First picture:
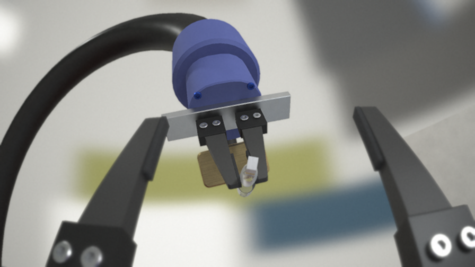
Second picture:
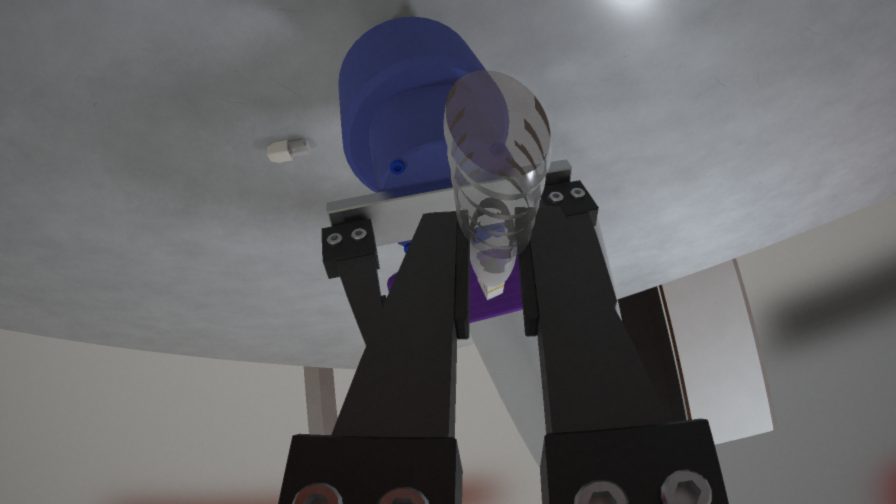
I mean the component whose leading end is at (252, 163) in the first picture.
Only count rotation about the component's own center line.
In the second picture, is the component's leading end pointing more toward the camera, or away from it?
Away
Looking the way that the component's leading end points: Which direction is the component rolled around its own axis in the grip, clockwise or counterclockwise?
Counterclockwise
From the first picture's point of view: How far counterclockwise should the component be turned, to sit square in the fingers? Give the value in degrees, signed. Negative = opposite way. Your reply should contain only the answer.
23
